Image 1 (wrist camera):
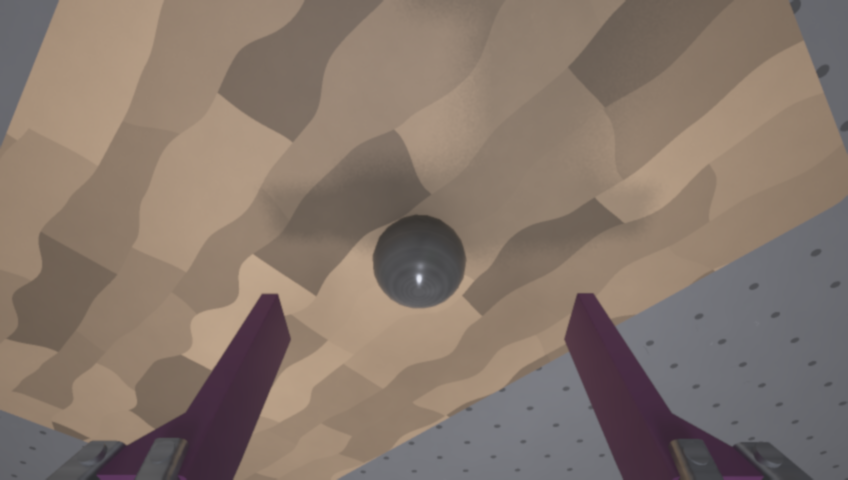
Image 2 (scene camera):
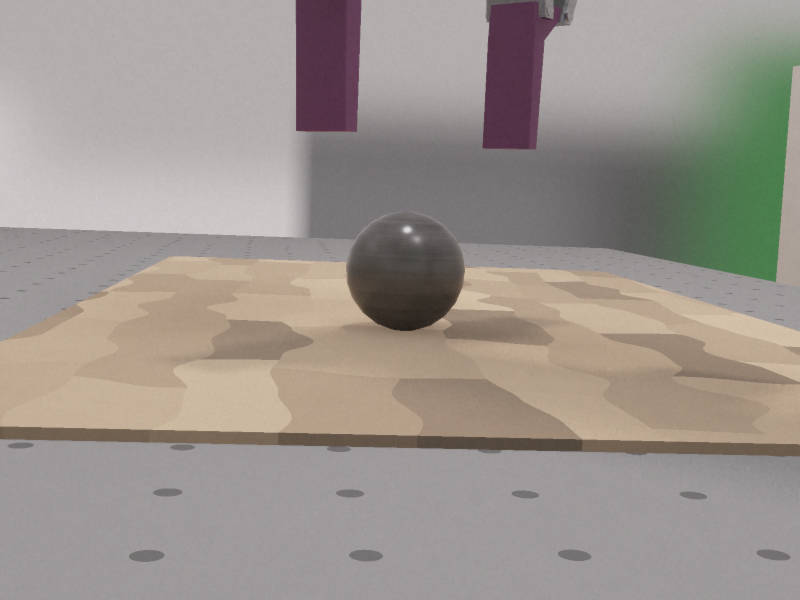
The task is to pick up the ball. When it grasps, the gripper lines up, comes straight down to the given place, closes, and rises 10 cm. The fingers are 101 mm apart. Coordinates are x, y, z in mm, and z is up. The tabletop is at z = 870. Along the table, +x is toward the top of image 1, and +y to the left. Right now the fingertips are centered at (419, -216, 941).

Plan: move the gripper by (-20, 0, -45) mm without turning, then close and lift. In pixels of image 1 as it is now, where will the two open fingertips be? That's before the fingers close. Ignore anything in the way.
(323, 283) and (530, 282)

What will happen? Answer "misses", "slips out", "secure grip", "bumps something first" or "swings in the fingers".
secure grip
